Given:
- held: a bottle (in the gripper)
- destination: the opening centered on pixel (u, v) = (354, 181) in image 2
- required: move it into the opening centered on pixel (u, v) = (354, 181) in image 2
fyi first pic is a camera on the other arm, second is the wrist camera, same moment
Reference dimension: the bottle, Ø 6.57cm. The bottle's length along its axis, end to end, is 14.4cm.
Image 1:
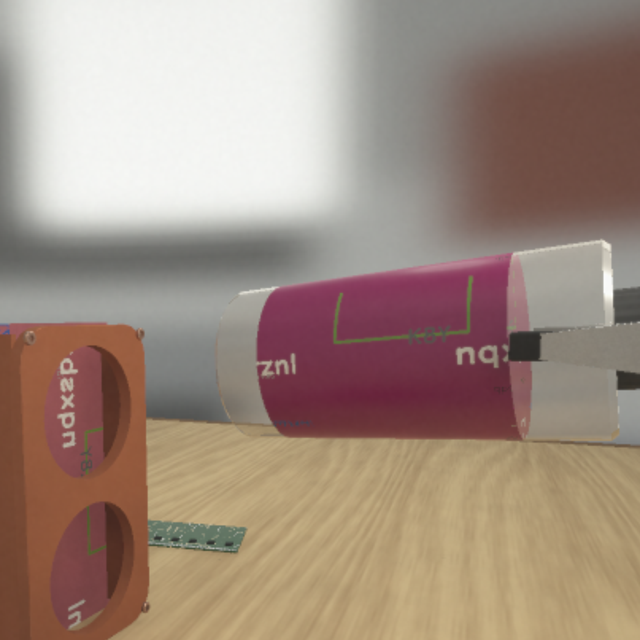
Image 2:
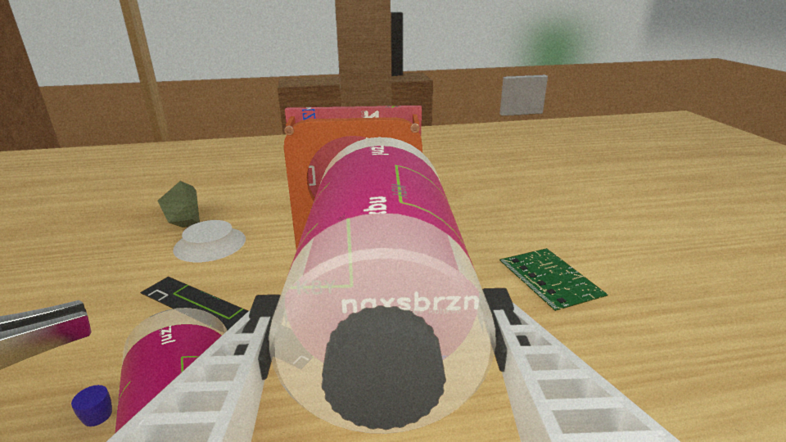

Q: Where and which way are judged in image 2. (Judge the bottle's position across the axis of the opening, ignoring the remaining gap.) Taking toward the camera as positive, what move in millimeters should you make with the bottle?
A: -26.0 mm
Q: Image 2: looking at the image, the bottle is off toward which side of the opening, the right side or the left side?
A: the right side
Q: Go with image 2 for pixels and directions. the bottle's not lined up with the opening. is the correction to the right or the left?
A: to the left
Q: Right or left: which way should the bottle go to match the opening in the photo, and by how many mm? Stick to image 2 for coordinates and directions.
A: Left, 16.4 mm
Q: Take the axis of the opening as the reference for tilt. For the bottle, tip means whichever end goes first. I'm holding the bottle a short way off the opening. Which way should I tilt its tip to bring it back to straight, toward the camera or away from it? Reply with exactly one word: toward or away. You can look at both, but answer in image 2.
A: toward
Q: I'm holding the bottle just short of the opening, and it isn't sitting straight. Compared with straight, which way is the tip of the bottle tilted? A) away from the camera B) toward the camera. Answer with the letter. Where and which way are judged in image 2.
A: A
